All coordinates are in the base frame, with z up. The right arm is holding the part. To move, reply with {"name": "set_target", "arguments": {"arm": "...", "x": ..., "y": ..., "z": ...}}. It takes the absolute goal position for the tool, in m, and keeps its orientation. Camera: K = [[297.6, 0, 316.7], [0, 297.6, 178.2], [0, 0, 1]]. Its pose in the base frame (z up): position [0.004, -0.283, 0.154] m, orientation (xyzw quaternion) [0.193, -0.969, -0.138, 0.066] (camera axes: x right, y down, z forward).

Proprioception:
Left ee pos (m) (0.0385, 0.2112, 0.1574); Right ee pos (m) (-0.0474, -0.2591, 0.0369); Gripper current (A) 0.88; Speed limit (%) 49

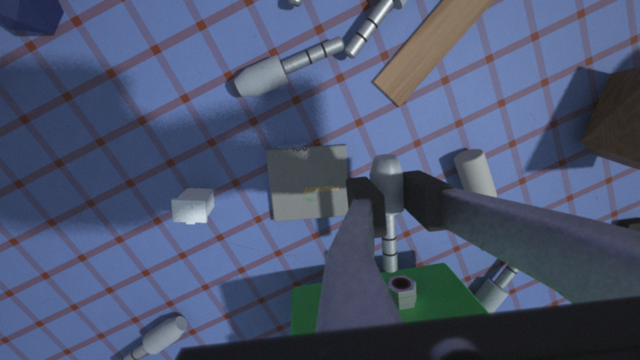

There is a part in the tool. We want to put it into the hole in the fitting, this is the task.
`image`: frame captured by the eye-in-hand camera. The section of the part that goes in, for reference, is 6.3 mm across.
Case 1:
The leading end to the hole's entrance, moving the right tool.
{"name": "set_target", "arguments": {"arm": "right", "x": -0.0564, "y": -0.2538, "z": 0.0355}}
